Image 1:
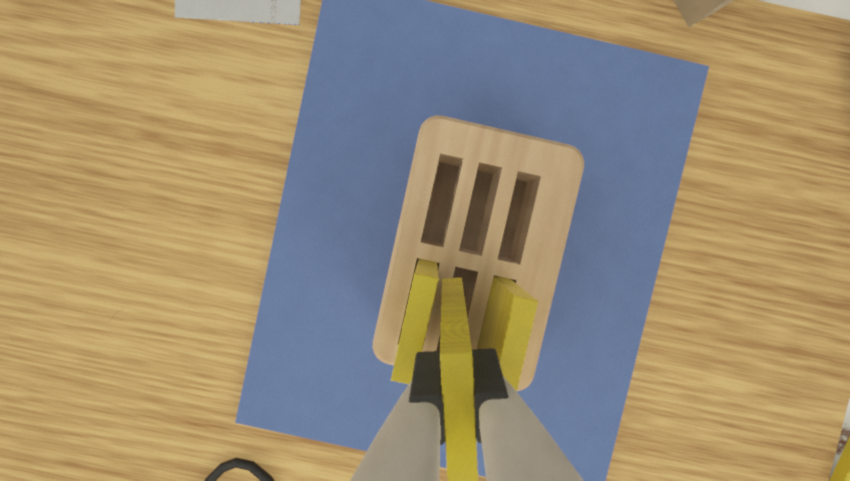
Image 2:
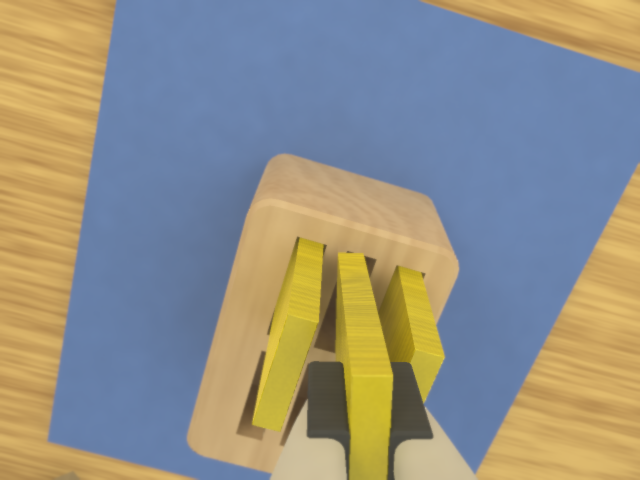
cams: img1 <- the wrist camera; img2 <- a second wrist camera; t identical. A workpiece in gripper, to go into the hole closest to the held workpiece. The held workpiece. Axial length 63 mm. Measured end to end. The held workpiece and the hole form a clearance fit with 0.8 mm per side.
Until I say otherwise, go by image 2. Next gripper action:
Tilt the workpiece's back end 2.3° left and 6.4° to the far side, pivoting on its tip. Roll it 15.9° clockwise, as seen from its back end. Shift the workpiece 1 mm left and 2 mm to the far side. Then push it straight in.

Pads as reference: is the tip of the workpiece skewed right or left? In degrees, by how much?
0.0°
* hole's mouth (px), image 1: [456, 312]
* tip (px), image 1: [454, 320]
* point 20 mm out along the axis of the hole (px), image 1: [460, 325]
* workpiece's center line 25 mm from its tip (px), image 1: [455, 348]
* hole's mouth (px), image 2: [344, 304]
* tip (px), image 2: [348, 305]
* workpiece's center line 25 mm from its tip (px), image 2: [354, 349]
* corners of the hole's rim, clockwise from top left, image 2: [347, 250], [376, 259], [341, 355], [313, 347]
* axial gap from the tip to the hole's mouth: 4 mm
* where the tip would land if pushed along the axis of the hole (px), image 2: [348, 299]
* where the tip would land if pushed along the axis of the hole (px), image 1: [453, 317]
